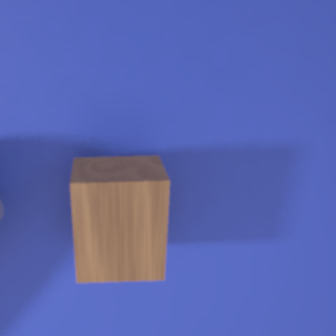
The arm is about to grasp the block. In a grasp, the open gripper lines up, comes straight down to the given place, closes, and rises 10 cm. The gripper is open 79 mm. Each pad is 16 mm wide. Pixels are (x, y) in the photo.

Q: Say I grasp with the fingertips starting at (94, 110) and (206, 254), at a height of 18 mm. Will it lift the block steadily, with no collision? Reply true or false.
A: false
